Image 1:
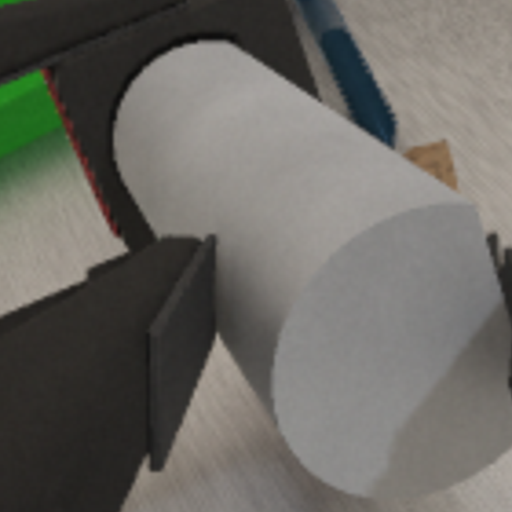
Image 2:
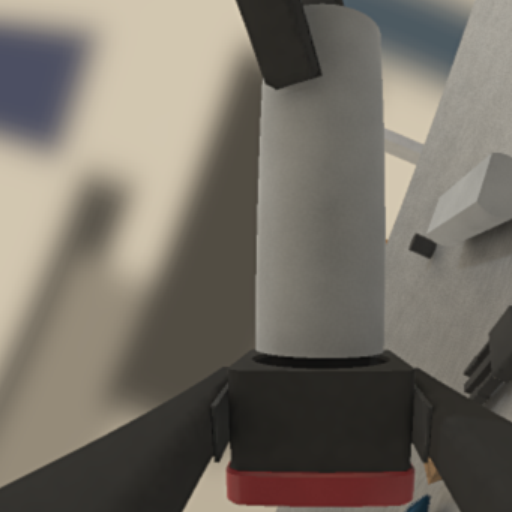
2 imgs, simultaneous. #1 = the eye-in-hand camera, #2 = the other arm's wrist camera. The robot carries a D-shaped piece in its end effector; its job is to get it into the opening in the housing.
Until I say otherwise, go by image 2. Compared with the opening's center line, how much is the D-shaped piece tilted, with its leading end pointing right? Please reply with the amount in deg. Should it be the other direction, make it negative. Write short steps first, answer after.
Leading end at x=319, y=349
50 mm back along its center line: x=321, y=188
If it were straight, that would be at x=319, y=188
The difference has a component of 1.9 px right
At about 3.23 px/mm, that's 1.9 / 3.23 = 0.6 mm
Its rear end leans asin(0.6 / 50) = 1° that way, so its leading end points left
Answer: -1
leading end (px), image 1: x=208, y=136
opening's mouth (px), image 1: x=209, y=132
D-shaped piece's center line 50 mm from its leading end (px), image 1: x=283, y=213
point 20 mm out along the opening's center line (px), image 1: x=234, y=157
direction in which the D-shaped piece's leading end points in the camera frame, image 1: [-0.36, -0.24, 0.90]
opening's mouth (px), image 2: x=320, y=358
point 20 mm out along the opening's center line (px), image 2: x=321, y=293
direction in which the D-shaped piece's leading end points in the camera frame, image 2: [-0.01, 1.00, 0.05]
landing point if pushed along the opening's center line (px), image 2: x=319, y=358
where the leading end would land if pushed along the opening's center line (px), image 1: x=205, y=132
